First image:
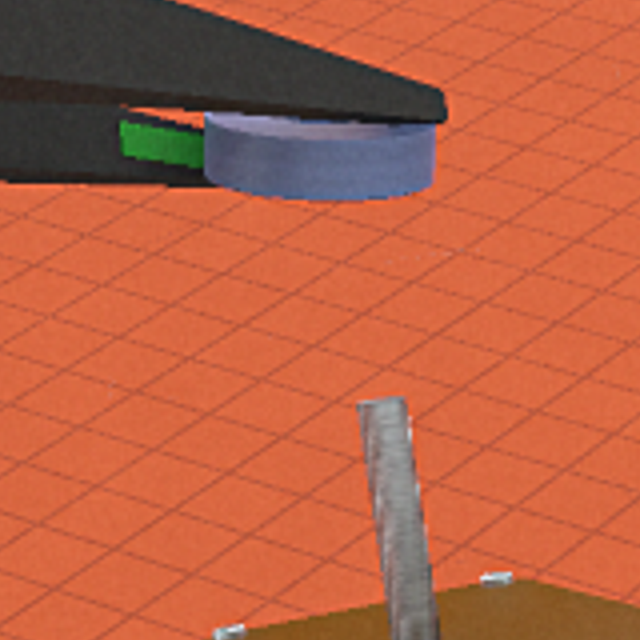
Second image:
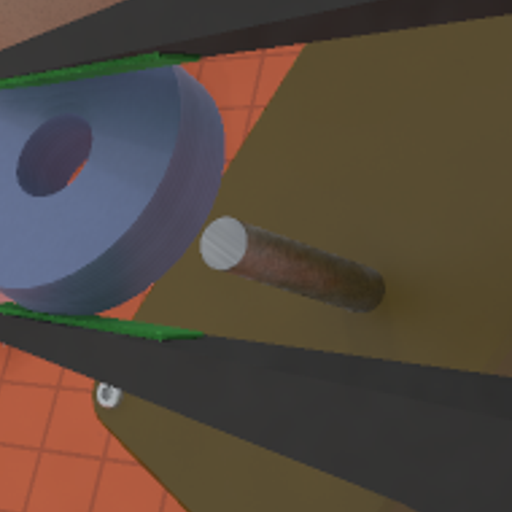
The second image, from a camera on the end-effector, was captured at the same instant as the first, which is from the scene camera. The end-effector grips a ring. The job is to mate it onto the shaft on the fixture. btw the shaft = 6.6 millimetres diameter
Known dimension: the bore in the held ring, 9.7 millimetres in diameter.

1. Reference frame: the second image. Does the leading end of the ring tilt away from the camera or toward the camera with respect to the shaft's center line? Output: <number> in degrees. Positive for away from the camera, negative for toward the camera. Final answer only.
-4
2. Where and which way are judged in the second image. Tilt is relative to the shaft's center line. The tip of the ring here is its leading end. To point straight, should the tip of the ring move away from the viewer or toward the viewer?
away
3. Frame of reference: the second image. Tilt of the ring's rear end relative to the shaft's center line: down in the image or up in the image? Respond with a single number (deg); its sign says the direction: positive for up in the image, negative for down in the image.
13
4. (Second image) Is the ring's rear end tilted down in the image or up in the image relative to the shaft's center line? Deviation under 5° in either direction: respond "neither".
Up
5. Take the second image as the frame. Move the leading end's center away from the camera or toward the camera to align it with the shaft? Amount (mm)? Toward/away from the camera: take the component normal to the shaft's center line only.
Away, 5.3 mm
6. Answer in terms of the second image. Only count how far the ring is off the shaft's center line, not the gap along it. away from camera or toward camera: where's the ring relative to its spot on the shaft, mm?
toward camera, 5.3 mm
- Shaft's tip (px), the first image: [380, 400]
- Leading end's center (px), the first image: [318, 178]
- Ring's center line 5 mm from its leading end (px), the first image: [320, 140]
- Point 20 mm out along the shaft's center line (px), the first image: [358, 249]
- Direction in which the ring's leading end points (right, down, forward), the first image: [-0.04, 0.97, 0.24]
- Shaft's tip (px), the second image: [223, 243]
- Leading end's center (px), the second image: [100, 188]
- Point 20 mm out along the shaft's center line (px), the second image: [120, 208]
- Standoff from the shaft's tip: 30.1 mm
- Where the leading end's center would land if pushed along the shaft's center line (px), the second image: [262, 244]
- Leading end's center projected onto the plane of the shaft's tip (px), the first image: [353, 407]
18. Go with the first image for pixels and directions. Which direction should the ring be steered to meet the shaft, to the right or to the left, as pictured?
It should be steered to the right.
